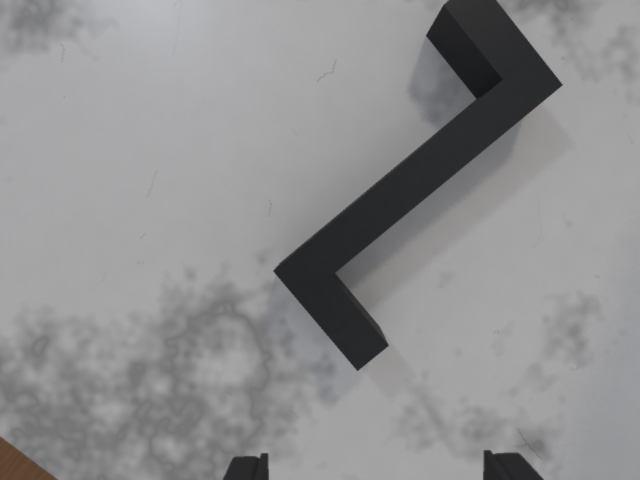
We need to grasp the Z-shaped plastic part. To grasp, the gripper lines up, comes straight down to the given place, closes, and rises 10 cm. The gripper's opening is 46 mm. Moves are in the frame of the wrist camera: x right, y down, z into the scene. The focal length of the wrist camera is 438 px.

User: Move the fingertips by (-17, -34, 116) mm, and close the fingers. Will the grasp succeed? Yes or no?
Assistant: Yes
